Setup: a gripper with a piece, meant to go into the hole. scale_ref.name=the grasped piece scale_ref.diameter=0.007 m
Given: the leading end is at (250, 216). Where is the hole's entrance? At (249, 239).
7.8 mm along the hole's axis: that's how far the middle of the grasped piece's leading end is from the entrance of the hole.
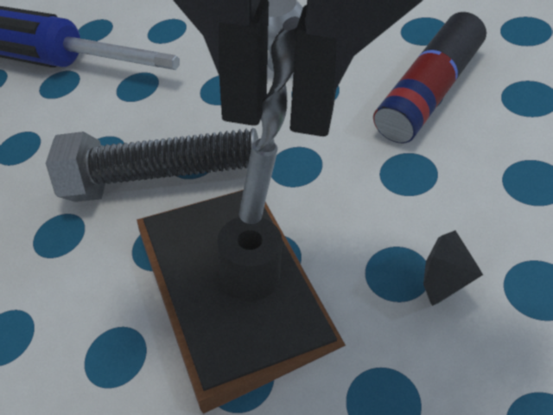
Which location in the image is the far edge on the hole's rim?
(249, 230)
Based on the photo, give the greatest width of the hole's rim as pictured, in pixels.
25 px
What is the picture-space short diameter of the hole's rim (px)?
20 px
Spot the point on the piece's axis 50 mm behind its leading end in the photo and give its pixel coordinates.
(278, 82)
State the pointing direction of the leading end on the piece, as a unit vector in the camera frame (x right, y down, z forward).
[-0.16, 0.66, 0.74]
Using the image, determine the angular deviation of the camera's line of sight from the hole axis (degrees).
39 deg
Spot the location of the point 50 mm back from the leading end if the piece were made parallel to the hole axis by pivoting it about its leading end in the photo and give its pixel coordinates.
(250, 79)
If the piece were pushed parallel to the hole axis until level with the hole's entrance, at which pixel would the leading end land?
(250, 232)
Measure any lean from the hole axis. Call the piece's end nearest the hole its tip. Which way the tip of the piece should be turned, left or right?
It should be turned to the right.
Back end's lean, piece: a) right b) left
a
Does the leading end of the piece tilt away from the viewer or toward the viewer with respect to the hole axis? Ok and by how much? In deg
away, 1 deg
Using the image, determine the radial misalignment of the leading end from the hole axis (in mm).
2.9 mm
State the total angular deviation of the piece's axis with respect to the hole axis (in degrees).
8 deg
